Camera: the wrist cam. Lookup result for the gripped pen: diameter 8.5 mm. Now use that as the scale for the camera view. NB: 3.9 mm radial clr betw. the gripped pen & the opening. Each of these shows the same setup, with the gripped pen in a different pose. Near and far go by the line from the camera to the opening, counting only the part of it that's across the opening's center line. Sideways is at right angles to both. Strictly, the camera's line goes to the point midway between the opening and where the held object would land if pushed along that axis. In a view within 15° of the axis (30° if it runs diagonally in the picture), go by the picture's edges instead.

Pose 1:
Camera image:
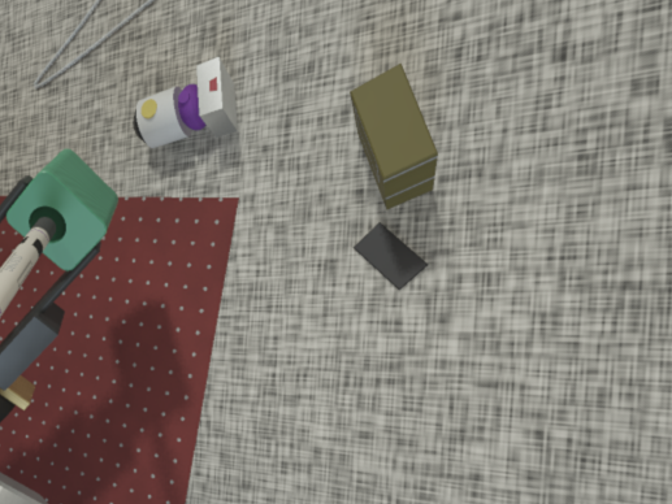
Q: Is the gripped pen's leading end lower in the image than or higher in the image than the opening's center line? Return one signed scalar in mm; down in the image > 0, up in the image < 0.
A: 0.0
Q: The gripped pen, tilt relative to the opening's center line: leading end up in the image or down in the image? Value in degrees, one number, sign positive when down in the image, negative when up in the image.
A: 0
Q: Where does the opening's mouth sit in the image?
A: [47, 225]
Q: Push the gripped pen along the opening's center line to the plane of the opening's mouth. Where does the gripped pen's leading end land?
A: [47, 225]

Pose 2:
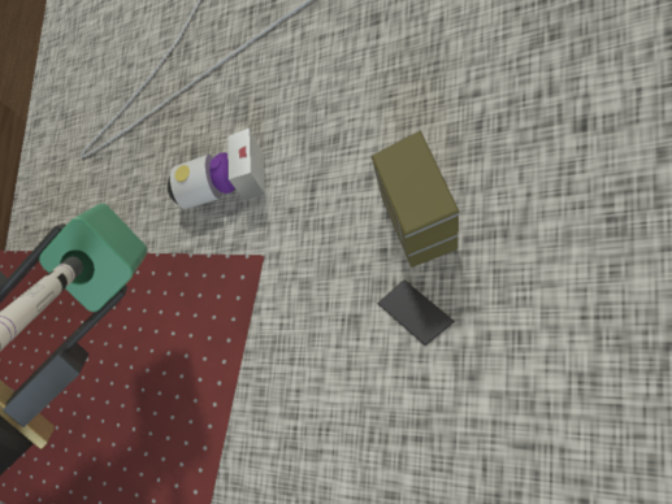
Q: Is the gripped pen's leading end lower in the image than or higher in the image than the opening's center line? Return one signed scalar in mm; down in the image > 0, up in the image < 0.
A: -1.9
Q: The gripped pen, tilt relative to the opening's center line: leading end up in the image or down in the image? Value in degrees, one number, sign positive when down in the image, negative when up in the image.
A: 0
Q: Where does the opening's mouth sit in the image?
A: [77, 267]
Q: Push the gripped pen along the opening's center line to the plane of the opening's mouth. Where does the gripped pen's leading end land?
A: [76, 263]

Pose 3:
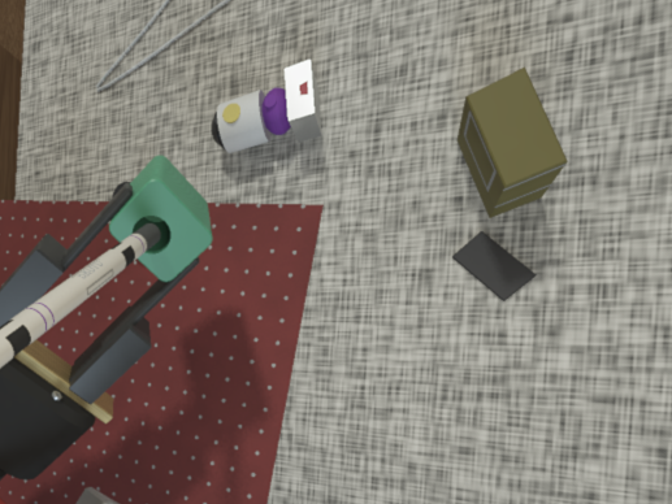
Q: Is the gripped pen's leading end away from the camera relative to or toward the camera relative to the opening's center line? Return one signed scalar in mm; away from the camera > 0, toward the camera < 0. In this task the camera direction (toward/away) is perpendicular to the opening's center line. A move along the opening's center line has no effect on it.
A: -1.5
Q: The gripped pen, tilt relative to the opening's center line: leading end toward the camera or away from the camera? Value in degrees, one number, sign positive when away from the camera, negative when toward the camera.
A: -4
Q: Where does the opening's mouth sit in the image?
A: [151, 235]
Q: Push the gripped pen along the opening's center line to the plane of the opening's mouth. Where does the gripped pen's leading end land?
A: [152, 231]

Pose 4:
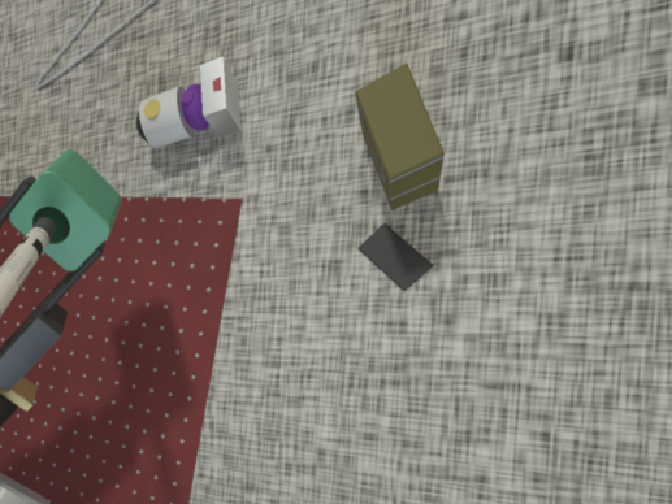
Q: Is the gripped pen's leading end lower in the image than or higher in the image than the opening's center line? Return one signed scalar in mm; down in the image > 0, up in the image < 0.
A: +0.2
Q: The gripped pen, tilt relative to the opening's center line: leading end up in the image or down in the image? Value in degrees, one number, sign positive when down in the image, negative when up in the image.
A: 0
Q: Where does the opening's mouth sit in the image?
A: [51, 225]
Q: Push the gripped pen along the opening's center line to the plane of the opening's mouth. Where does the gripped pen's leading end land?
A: [46, 226]

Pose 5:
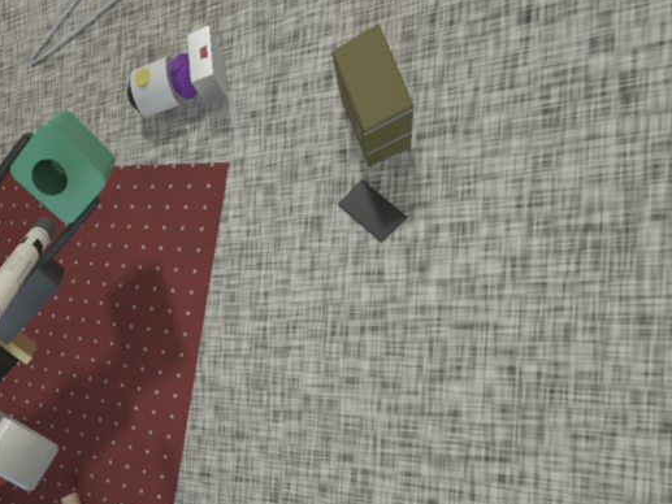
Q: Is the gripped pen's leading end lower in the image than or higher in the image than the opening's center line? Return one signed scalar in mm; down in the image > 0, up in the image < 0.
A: +13.8
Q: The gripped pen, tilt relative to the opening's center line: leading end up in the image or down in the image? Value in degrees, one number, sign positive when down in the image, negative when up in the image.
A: 0
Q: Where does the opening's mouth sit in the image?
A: [49, 178]
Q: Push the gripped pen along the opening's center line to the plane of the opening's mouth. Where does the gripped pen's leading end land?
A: [58, 208]

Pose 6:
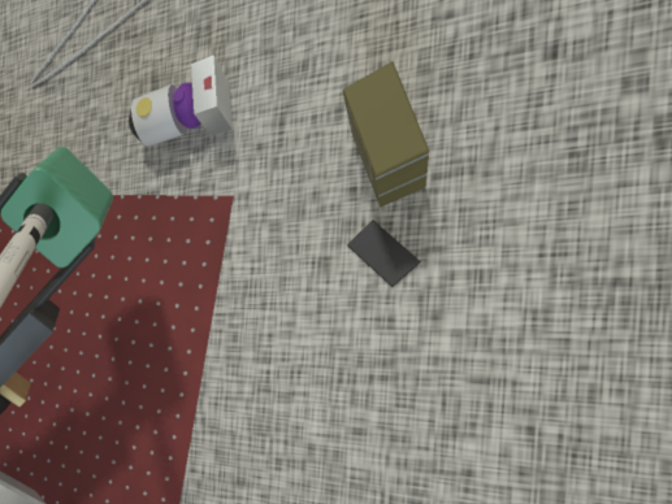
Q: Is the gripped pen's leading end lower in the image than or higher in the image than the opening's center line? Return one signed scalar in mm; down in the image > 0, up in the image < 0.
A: -5.3
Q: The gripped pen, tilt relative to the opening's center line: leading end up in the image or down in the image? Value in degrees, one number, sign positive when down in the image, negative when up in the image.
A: -3
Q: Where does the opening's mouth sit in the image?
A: [41, 222]
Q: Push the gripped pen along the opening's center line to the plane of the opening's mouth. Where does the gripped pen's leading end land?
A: [45, 210]

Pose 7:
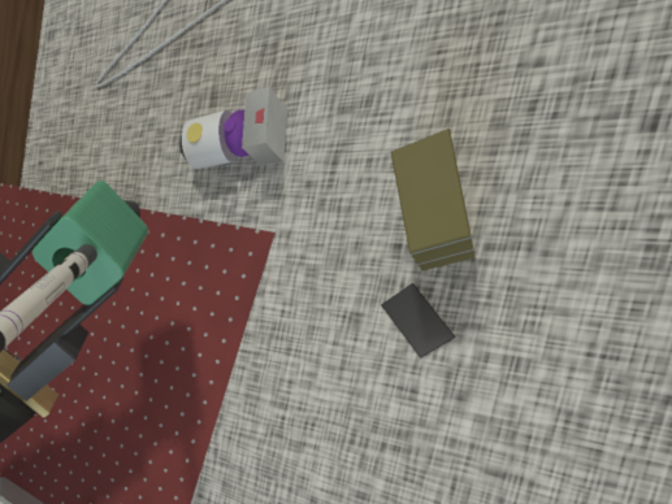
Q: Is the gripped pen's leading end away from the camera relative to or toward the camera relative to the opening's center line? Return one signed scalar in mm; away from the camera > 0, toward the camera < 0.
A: -12.3
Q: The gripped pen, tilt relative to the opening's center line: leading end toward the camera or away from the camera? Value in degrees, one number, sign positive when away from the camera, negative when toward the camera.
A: +10
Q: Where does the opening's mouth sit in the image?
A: [69, 264]
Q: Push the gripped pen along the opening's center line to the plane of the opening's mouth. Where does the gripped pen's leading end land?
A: [89, 251]

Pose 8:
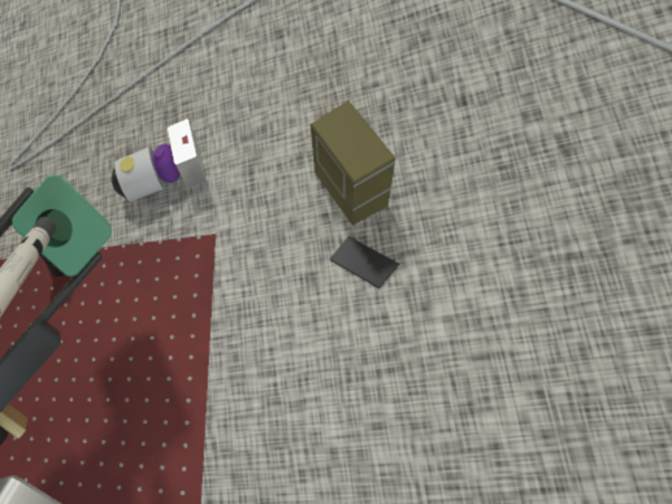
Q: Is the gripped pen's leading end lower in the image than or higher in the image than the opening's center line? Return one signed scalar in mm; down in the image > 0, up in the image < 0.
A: -1.2
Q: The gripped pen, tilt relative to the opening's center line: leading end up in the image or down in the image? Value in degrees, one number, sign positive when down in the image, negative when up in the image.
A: -16
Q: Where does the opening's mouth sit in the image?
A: [53, 228]
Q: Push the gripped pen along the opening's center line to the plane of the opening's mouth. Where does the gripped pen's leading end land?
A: [47, 225]
